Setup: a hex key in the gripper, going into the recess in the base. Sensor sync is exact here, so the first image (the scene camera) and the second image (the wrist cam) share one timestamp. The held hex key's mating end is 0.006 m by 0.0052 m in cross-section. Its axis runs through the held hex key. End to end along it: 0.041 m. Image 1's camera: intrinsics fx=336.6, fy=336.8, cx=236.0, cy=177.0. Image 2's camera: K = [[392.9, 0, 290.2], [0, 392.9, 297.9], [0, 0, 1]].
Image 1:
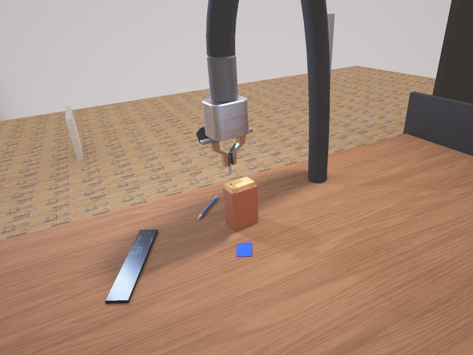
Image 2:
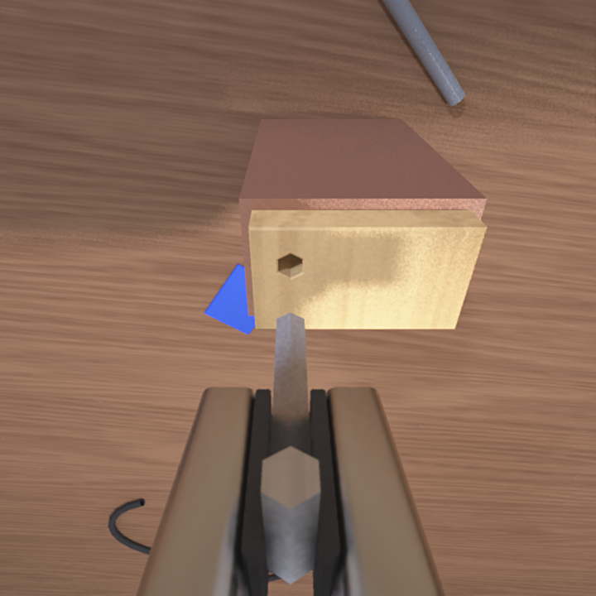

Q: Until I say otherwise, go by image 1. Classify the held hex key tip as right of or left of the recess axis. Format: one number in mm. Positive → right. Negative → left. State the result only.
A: 0
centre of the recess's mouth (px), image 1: (231, 184)
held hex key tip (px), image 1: (230, 174)
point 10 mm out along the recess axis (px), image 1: (230, 179)
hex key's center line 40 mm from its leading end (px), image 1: (228, 155)
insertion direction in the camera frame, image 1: [0.06, 0.89, 0.45]
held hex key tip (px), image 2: (290, 323)
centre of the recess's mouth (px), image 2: (290, 266)
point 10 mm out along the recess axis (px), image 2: (290, 291)
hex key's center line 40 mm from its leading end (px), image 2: (290, 565)
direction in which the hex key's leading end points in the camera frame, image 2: [0.00, -0.58, 0.81]
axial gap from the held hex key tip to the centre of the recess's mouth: 21 mm
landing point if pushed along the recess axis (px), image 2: (290, 266)
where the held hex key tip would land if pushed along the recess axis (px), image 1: (231, 184)
